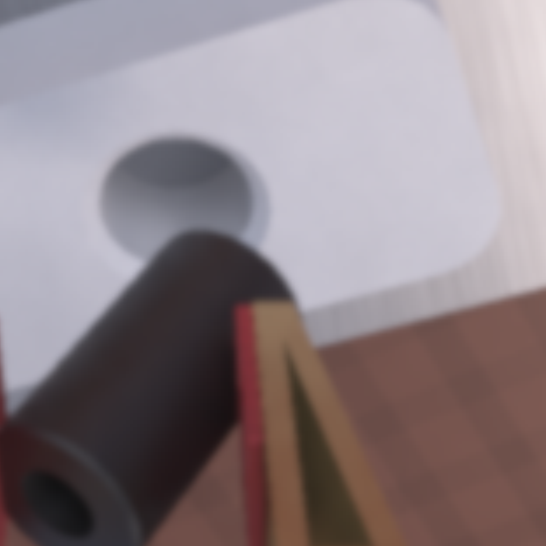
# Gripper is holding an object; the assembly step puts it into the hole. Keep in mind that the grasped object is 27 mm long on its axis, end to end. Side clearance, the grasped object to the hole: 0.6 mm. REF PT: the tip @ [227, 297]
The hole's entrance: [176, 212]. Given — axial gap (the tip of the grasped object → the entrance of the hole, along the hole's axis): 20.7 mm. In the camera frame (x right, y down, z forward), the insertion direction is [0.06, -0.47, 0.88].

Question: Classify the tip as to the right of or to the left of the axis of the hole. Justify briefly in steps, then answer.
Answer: Tip at [227, 297], hole at [176, 212]
Gap along the axis ≈ 20.7 mm
Pushed straight in, it lands at [219, 171]
Its miss has a component of 45.0 px to the right
Scale that way ≈ 10.15 px/mm
Offset = 45.0 / 10.15 = 4.4 mm
Answer: right

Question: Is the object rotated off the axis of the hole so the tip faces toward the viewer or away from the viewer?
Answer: toward

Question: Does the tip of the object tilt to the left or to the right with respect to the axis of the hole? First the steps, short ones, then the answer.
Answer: Tip at [227, 297]
20 mm back along its center line: [105, 446]
If it were straight, that would be at [238, 454]
The difference has a component of 133.9 px to the left
At about 12.94 px/mm, that's 133.9 / 12.94 = 10.3 mm
Its tail end leans asin(10.3 / 20) = 31° that way, so its tip points to the right
Answer: right

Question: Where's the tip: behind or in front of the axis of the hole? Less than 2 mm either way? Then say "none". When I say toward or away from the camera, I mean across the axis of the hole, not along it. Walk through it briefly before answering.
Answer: Tip at [227, 297], hole at [176, 212]
Gap along the axis ≈ 20.7 mm
Pushed straight in, it lands at [219, 171]
Its miss has a component of 39.5 px toward the viewer
Scale that way ≈ 8.54 px/mm
Offset = 39.5 / 8.54 = 4.6 mm
Answer: in front

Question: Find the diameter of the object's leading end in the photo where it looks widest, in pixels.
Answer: 167

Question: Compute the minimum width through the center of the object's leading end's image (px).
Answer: 107

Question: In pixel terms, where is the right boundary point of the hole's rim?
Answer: [254, 209]

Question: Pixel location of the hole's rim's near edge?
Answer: [172, 145]

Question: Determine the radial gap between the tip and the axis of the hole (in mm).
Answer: 6.4
